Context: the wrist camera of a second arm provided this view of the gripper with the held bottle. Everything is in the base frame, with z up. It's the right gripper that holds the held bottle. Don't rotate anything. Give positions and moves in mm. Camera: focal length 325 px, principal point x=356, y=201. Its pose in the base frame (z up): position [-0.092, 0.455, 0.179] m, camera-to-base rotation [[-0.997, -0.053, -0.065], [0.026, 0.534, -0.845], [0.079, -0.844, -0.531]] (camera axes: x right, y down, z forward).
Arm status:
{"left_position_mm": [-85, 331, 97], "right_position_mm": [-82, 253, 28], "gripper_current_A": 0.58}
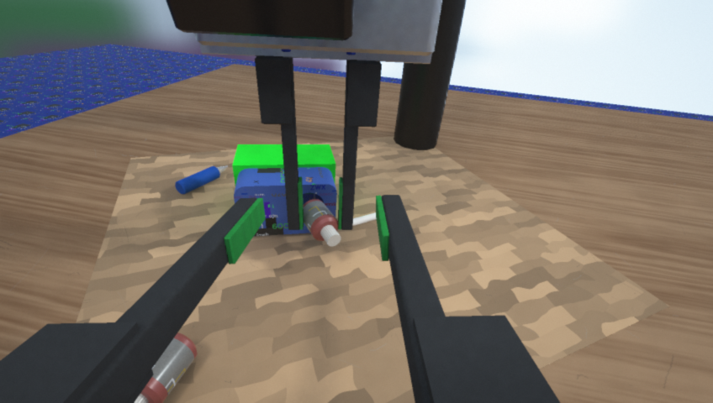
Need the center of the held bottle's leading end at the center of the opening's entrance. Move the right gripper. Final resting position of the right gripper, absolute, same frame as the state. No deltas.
[-80, 248, 28]
